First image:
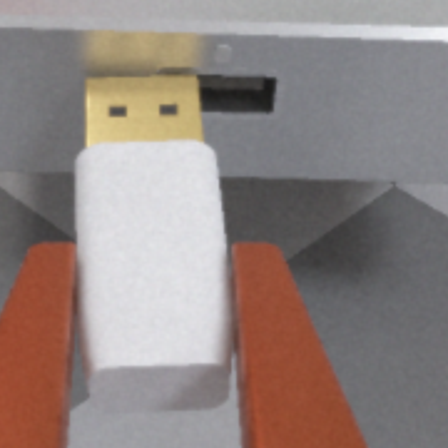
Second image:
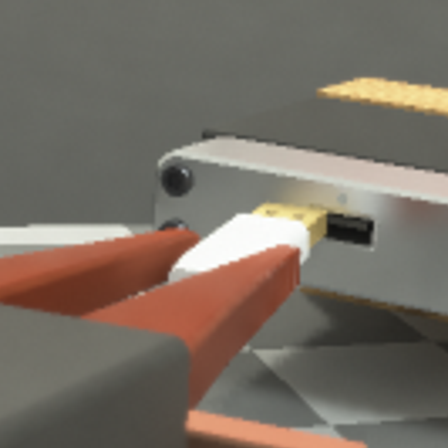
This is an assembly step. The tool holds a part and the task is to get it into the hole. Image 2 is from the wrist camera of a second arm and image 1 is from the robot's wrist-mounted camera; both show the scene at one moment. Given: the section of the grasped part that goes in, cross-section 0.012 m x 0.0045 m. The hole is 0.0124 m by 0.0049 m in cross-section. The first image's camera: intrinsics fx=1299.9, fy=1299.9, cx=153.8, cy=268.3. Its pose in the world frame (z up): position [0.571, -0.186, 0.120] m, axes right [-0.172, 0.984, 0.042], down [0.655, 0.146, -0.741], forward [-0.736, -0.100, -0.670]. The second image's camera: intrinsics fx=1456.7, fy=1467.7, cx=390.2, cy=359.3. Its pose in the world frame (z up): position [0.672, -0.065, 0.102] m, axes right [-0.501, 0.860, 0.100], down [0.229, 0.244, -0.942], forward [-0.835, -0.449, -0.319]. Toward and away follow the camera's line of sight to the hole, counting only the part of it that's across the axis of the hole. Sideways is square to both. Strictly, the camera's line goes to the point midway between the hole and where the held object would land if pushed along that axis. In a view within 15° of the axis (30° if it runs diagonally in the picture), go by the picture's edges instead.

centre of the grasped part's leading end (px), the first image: (141, 91)
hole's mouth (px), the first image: (218, 93)
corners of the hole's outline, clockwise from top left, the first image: (163, 73), (277, 76), (273, 113), (161, 110)
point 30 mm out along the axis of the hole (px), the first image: (234, 279)
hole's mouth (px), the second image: (340, 227)
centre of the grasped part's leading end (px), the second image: (296, 217)
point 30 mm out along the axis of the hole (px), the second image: (272, 263)
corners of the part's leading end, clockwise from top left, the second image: (265, 202), (327, 209), (327, 233), (265, 225)
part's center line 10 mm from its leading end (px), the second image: (275, 234)
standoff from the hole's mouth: 0.6 mm
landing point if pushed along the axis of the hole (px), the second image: (297, 217)
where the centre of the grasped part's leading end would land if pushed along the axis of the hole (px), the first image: (141, 88)
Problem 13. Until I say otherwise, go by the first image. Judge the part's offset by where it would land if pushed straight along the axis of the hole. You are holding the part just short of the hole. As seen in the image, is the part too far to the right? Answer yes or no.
No
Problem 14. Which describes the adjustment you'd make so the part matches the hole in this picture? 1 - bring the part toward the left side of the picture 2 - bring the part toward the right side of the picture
2
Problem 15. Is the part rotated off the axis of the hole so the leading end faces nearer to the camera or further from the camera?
nearer
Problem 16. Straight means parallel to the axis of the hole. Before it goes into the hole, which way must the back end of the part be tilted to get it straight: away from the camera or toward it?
The back end must be tilted 6° toward the camera.
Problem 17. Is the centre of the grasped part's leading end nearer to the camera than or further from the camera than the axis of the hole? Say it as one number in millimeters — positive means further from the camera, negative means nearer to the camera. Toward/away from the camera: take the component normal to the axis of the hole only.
-1.2
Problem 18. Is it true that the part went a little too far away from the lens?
No
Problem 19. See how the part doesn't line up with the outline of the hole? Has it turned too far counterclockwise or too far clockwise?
counterclockwise
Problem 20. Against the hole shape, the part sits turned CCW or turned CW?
CCW
